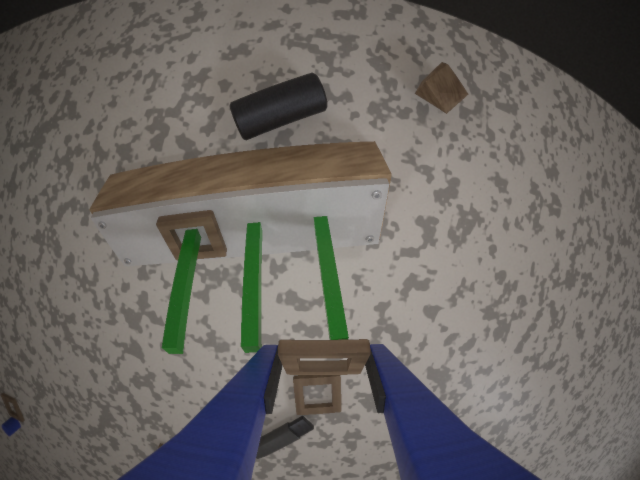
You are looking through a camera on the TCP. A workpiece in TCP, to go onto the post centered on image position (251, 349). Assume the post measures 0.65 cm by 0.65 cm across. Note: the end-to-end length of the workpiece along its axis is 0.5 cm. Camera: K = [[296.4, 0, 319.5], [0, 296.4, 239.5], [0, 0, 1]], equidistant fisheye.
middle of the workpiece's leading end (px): (323, 353)
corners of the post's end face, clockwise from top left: (240, 346), (258, 345), (261, 352), (244, 352)
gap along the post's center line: 0.0034 m
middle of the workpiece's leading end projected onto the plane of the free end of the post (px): (322, 344)
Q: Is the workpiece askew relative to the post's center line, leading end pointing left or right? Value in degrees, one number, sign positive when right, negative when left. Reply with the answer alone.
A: 6
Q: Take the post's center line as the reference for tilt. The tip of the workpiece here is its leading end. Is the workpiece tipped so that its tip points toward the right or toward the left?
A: Its tip points toward the right.
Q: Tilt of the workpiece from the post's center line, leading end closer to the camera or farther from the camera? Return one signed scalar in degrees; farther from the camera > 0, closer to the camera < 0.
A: -2
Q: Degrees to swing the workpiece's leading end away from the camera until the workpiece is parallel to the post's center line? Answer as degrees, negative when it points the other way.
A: 2
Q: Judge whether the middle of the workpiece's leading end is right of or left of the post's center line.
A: right
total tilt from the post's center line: 6°
